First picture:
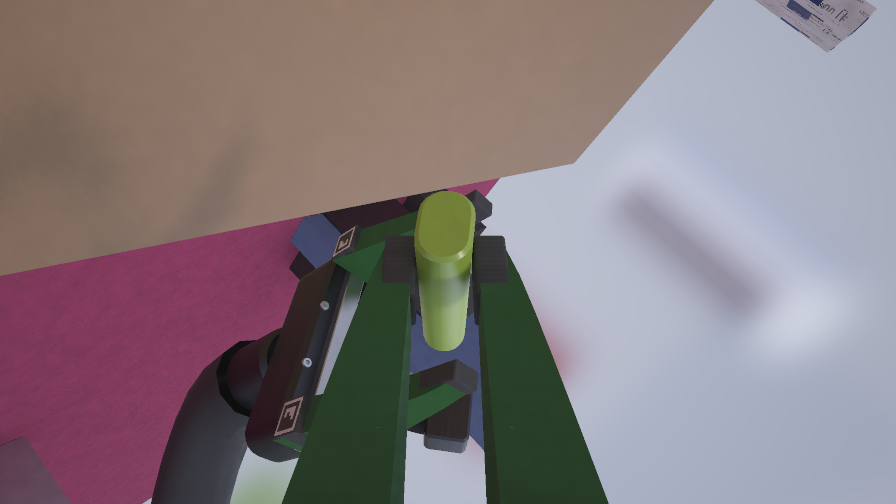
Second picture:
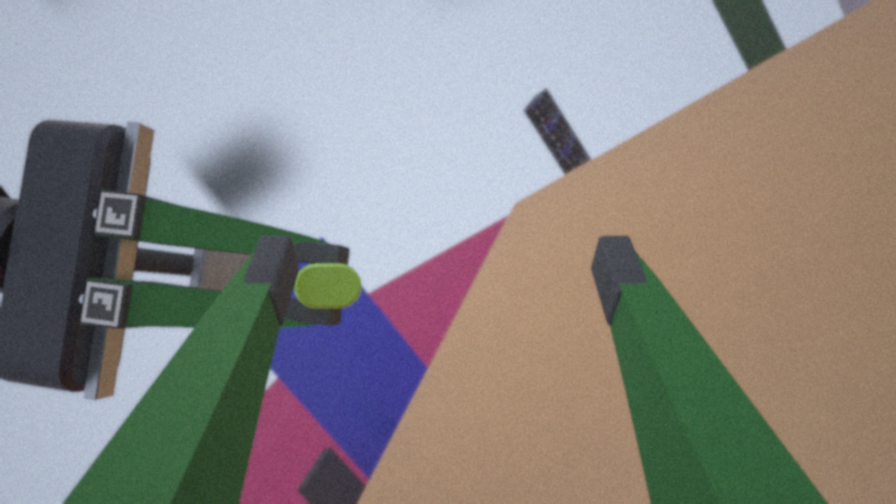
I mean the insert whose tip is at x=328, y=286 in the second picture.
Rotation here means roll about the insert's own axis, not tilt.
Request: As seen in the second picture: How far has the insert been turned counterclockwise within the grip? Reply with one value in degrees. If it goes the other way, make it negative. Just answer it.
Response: +7

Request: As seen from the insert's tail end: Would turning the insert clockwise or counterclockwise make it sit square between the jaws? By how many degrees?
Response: Counterclockwise, 7°

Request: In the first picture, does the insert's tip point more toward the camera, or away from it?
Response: Away
